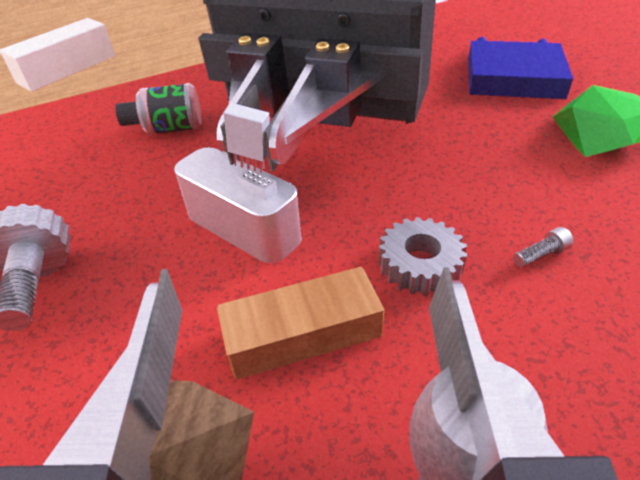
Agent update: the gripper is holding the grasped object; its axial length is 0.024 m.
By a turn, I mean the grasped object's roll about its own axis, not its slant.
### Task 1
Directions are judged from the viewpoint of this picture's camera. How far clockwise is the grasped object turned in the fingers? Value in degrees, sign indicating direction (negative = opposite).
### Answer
0
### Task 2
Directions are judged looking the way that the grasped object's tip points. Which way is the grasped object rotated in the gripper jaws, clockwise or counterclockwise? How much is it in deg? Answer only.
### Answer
0 deg
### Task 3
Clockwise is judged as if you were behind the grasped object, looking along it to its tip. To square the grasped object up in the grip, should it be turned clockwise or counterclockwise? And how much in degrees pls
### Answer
0 deg
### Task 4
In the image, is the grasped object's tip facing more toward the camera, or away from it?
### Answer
Away
